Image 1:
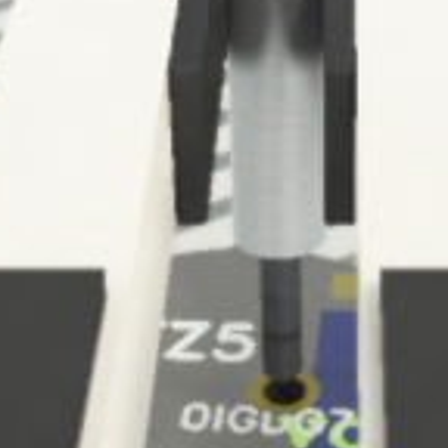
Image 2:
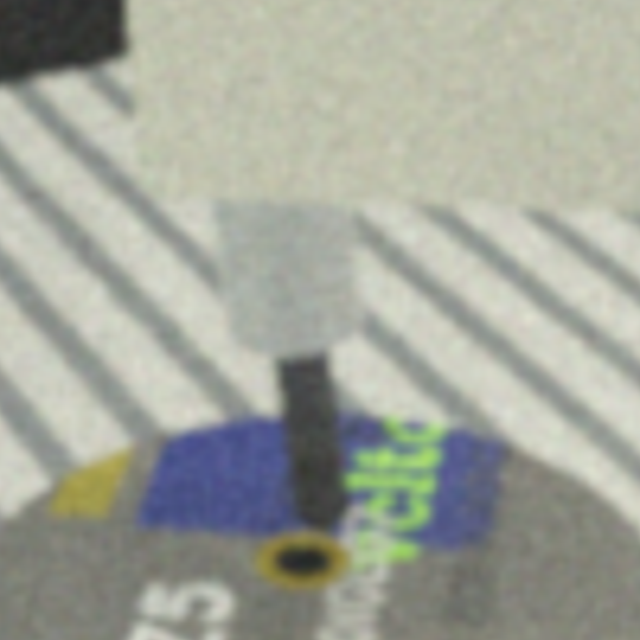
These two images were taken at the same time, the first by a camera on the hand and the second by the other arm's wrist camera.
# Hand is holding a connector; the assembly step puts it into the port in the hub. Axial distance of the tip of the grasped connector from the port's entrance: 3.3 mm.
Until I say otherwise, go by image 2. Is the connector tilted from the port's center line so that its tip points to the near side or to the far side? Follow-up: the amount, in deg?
near side, 0.5°

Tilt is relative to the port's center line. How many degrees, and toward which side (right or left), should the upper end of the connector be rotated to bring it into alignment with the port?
5.9° to the right

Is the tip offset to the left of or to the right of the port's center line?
right

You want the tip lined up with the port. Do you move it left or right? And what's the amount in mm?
left, 1.4 mm

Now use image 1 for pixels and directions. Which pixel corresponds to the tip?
[282, 373]

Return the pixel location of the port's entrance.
[284, 391]

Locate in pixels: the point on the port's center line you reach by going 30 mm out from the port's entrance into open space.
[279, 105]

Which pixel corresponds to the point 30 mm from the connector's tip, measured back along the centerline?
[277, 61]

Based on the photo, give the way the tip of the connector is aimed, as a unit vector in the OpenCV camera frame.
[0.00, 0.93, 0.37]

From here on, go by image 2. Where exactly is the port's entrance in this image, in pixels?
[303, 561]

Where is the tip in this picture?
[325, 519]

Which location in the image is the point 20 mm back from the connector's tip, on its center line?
[283, 229]

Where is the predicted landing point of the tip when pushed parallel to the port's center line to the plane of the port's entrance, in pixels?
[325, 562]

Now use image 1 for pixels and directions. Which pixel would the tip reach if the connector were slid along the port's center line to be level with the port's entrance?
[283, 402]

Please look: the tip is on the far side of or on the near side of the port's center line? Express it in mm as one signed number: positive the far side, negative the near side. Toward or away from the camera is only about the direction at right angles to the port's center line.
-1.4

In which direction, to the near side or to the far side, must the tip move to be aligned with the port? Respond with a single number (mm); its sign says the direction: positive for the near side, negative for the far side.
-1.4
